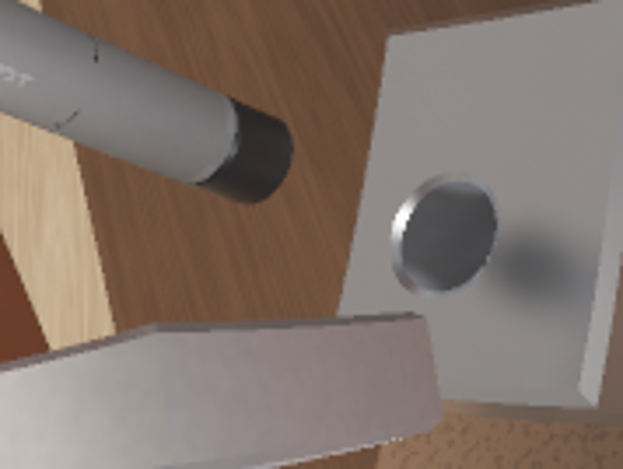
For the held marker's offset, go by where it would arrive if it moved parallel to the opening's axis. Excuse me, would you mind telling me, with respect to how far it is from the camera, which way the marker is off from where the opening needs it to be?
Too far from the camera
